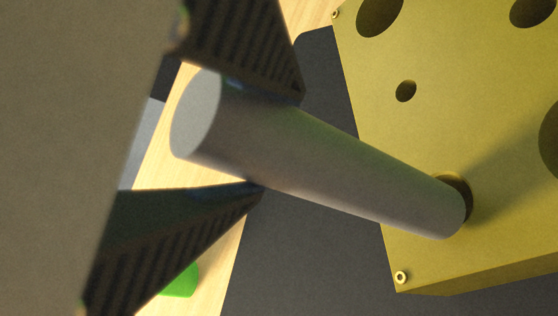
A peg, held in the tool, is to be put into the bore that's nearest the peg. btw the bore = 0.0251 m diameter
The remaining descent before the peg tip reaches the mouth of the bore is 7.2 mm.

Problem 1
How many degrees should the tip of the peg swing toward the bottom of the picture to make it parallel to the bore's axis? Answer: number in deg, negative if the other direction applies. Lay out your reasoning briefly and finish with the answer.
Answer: Tip at (437, 211)
50 mm back along its center line: (363, 181)
If it were straight, that would be at (359, 187)
The difference has a component of 7.0 px toward the top of the picture
At about 2.91 px/mm, that's 7.0 / 2.91 = 2.4 mm
Its rear end leans asin(2.4 / 50) = 3° that way, so its tip points toward the bottom of the picture
=> -3

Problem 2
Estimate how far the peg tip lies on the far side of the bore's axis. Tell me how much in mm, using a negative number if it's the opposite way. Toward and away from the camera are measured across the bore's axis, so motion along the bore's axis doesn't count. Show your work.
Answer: Tip at (437, 211), bore at (442, 201)
Gap along the axis ≈ 7.2 mm
Pushed straight in, it lands at (445, 214)
Its miss has a component of 6.8 px nearer to the camera
Scale that way ≈ 2.19 px/mm
Offset = 6.8 / 2.19 = 3.1 mm
=> -3.1

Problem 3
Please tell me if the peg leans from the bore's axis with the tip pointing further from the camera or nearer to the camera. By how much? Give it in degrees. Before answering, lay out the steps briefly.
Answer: If it were straight, the peg would be seen about 31° from end-on
It's seen about 30° from end-on
Its rear end leans 31 - 30 = 1° nearer to the camera, so its tip points further from the camera
=> 1° further
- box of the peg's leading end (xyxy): [411, 183, 465, 239]
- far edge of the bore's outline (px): (418, 194)
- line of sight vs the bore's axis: 30°
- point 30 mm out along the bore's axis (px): (402, 187)
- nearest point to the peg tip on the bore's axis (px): (434, 198)
